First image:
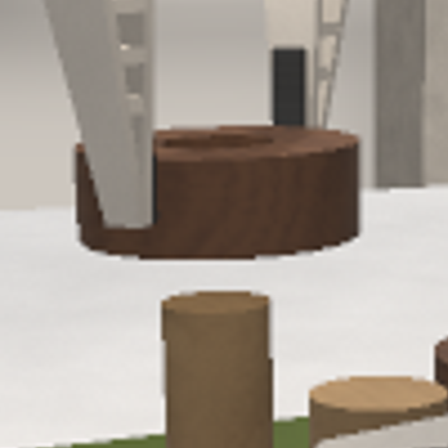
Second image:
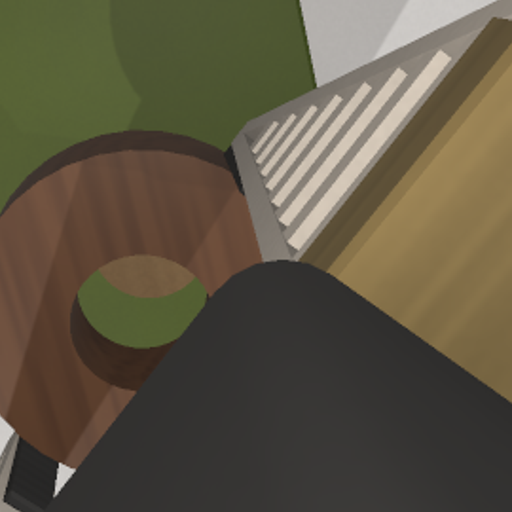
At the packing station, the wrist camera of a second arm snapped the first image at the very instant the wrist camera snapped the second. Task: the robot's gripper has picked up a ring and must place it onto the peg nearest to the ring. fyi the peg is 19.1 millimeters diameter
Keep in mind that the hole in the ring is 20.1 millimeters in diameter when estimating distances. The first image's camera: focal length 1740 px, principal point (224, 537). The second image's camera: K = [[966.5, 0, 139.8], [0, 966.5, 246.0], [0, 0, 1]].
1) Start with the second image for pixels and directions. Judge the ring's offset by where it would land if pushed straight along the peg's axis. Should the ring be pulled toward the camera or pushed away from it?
pulled
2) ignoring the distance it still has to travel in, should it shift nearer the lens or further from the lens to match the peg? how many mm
nearer the lens, 4 mm
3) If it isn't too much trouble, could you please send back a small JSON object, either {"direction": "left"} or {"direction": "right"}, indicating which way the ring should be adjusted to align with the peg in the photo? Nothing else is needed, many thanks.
{"direction": "right"}
